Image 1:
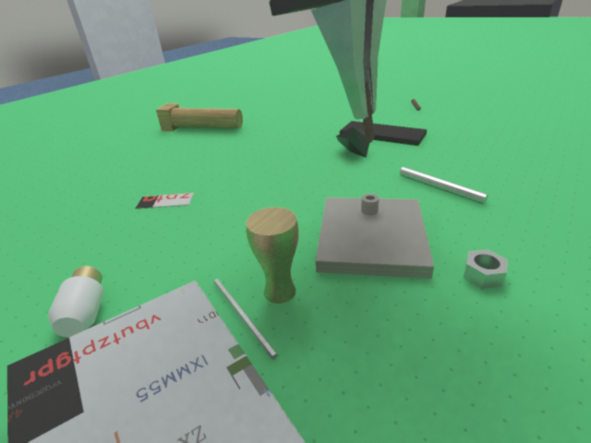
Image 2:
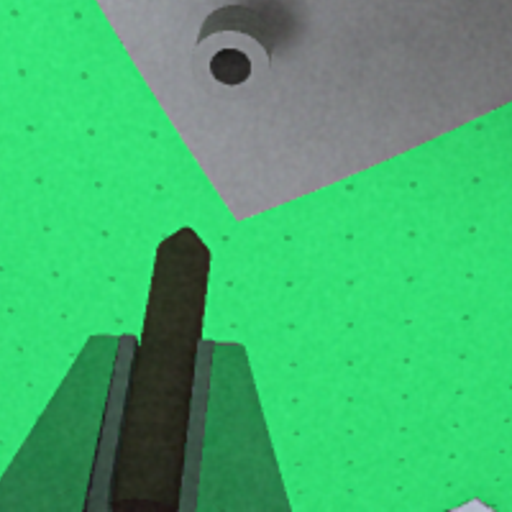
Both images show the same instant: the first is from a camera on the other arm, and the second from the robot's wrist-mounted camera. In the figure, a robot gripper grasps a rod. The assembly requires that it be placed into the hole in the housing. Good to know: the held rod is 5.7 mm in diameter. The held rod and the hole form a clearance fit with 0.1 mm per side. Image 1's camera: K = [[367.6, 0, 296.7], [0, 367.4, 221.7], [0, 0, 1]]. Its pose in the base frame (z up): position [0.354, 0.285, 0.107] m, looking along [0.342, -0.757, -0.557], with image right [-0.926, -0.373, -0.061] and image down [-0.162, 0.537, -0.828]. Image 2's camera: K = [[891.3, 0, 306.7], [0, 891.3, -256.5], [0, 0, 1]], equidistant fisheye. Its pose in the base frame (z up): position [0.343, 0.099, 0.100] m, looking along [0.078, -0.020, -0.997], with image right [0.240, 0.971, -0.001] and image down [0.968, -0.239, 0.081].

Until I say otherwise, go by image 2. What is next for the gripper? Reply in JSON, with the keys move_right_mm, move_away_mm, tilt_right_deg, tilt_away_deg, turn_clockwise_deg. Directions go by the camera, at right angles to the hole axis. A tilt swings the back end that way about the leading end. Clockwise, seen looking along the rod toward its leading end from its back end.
{"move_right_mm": 1.2, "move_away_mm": -3.0, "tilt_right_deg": -2, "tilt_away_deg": -11, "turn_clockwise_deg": 0}
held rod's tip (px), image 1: [370, 142]
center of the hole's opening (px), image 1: [370, 197]
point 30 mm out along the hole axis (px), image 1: [372, 155]
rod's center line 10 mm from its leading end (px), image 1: [368, 126]
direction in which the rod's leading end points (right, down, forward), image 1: [0.21, 0.87, 0.45]
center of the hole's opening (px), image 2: [230, 66]
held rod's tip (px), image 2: [187, 231]
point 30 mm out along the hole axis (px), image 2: [209, 177]
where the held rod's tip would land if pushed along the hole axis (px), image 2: [218, 83]
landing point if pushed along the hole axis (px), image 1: [367, 195]

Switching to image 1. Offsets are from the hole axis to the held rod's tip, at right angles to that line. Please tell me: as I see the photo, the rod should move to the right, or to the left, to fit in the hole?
To the right

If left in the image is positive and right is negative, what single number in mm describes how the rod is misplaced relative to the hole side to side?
+1.7 mm
